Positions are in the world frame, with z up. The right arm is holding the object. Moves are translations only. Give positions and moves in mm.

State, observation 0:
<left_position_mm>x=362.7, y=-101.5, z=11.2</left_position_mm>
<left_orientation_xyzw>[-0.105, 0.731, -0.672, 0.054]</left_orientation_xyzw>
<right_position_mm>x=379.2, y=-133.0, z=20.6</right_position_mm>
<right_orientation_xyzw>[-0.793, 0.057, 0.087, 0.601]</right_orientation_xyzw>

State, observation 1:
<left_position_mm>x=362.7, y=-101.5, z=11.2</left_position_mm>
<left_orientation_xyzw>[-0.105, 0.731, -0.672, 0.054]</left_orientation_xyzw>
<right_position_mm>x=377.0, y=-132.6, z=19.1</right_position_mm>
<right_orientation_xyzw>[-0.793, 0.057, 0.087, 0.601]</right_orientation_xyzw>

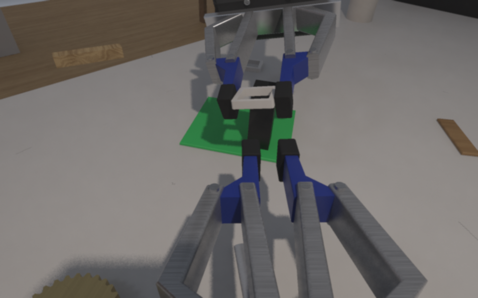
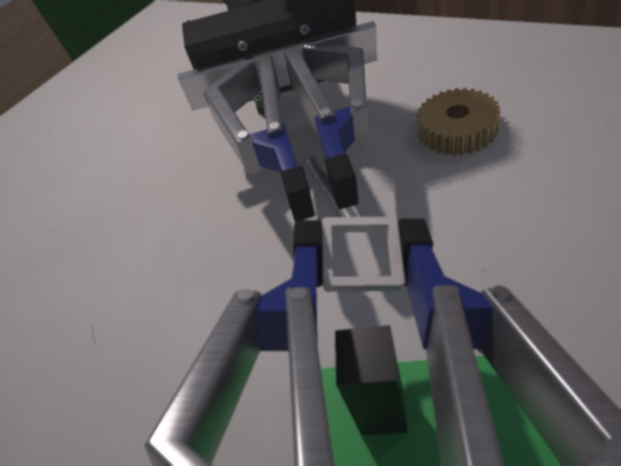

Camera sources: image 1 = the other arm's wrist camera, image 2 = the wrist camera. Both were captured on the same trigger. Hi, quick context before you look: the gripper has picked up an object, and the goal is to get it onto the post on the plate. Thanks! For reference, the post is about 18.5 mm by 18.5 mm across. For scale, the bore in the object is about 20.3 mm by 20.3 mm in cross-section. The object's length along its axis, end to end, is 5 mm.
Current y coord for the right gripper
-132.6
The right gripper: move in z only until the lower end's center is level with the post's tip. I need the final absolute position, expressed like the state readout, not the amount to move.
x=377.0, y=-132.6, z=12.9
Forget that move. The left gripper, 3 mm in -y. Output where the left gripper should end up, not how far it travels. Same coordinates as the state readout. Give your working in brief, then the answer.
Now at x=362.7, y=-101.5, z=11.2
Move by x=0.0, y=-3.0, z=0.0
x: 362.7 + 0.0 = 362.7
y: -101.5 - 3.0 = -104.5
z: 11.2 + 0.0 = 11.2
Answer: x=362.7, y=-104.5, z=11.2
